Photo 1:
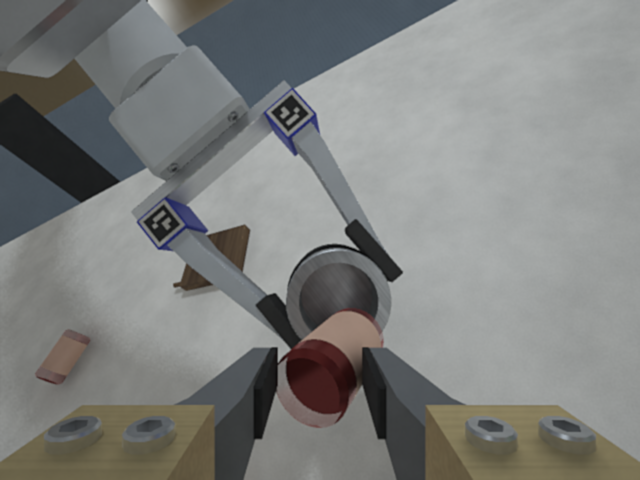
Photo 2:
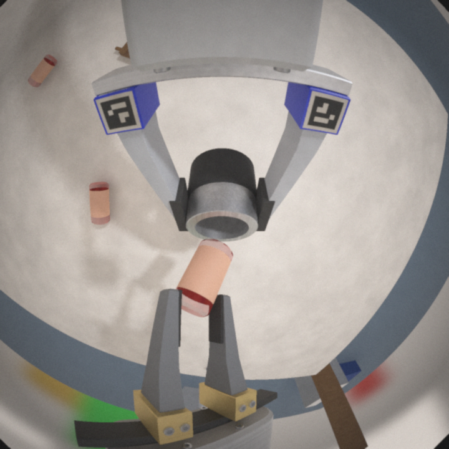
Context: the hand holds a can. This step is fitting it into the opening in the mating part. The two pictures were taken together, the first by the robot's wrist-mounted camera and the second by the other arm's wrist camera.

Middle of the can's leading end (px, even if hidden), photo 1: (355, 335)
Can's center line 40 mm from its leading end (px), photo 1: (313, 384)
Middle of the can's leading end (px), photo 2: (217, 247)
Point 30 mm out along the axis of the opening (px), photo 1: (343, 319)
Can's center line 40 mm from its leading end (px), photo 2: (191, 303)
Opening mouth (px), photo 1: (338, 302)
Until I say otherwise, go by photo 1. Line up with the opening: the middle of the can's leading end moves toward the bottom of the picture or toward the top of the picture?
Up
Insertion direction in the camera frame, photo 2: [0.01, -0.89, 0.45]
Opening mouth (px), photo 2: (221, 229)
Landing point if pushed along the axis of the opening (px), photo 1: (353, 330)
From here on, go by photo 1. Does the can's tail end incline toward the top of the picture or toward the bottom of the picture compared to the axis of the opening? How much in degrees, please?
Down, 5 deg
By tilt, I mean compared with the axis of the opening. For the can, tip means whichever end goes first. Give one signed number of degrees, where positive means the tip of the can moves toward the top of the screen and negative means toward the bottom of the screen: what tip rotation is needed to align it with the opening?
-5
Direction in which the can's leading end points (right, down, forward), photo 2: [0.36, -0.73, 0.58]
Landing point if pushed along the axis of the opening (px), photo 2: (217, 237)
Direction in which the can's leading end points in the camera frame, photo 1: [0.39, -0.10, 0.91]
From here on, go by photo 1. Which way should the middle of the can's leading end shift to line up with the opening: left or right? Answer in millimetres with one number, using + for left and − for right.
6
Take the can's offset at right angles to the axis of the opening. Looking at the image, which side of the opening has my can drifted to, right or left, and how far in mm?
Right, 6 mm
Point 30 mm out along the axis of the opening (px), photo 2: (221, 278)
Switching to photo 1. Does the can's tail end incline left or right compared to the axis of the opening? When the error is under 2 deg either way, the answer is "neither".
Left
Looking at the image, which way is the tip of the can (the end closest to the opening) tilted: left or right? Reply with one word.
right
